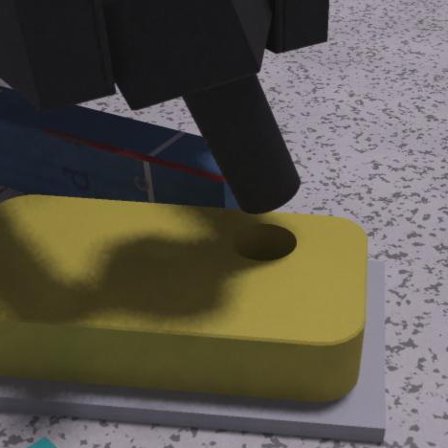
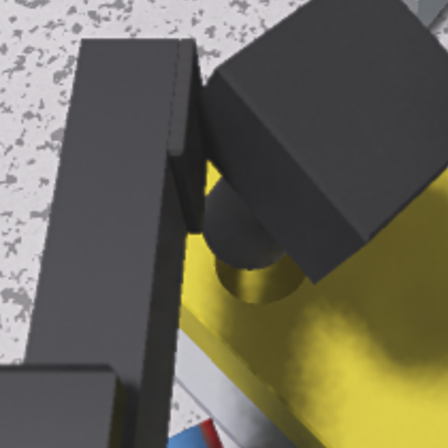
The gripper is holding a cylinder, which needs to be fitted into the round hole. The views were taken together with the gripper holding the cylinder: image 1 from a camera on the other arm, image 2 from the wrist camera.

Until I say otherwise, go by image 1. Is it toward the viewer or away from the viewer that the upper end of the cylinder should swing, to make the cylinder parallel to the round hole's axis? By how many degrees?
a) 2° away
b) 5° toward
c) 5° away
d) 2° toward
c
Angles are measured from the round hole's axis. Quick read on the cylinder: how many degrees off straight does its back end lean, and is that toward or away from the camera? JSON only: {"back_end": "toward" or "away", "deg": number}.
{"back_end": "toward", "deg": 5}
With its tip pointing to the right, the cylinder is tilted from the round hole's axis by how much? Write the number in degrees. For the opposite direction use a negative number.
21
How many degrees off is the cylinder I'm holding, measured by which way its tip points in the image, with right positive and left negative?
21°
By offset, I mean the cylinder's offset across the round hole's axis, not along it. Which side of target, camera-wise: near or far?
Far.
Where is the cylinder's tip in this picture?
(269, 191)
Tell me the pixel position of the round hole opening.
(263, 241)
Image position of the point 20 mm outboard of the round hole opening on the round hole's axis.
(262, 154)
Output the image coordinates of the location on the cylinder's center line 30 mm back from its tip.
(203, 52)
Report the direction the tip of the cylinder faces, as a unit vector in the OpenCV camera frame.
[0.33, 0.61, 0.72]
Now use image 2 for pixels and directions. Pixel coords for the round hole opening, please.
(262, 258)
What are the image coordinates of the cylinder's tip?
(247, 222)
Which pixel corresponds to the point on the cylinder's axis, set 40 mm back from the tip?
(348, 112)
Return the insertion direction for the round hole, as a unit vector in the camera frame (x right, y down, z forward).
[0.00, 0.61, 0.79]
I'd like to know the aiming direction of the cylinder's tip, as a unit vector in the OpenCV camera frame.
[-0.34, 0.45, 0.82]
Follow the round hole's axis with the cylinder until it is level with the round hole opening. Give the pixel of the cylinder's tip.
(252, 258)
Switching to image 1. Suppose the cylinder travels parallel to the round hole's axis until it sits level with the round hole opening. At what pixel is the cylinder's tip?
(269, 239)
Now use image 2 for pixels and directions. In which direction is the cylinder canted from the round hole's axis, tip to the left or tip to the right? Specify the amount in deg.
Left, 18°
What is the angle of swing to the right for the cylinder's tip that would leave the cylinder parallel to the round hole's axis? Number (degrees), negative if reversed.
18
